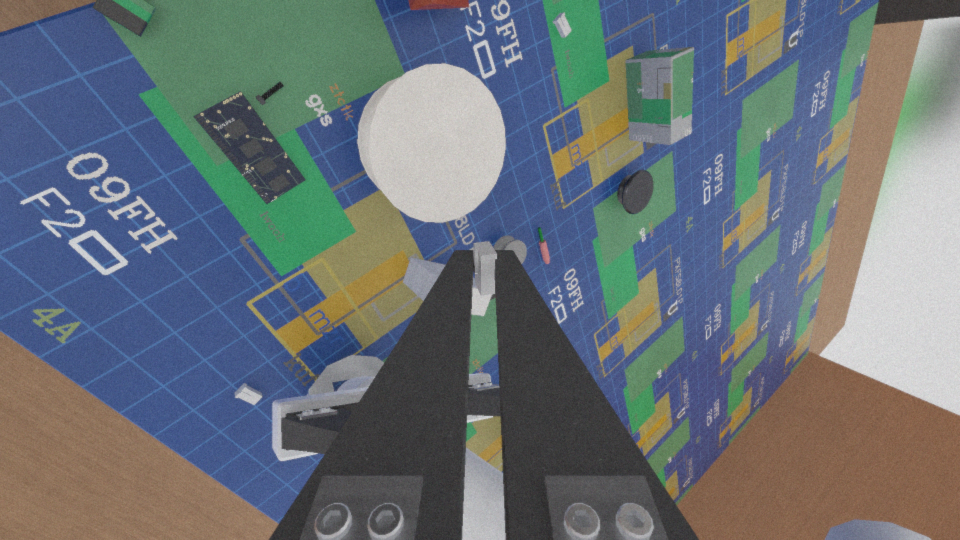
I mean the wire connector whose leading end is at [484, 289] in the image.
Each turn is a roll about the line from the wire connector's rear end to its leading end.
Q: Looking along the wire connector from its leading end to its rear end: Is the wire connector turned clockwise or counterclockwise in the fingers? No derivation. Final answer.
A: Clockwise
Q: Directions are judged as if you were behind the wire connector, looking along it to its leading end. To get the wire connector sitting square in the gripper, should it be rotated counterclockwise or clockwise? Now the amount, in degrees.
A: Clockwise, 15 degrees
